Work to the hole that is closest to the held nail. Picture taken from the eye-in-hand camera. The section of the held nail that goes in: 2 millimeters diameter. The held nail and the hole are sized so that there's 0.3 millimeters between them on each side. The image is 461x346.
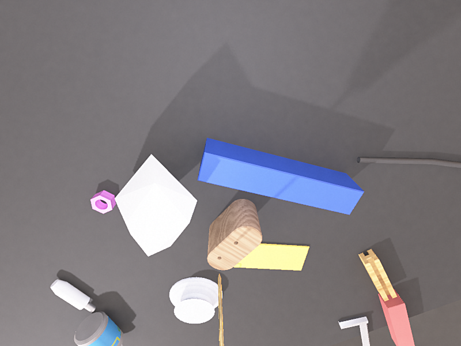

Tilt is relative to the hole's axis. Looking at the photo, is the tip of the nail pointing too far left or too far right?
It's pointing too far left.
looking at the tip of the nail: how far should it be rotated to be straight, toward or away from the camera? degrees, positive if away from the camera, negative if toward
+8°
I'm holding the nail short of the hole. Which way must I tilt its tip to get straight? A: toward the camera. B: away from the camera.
B
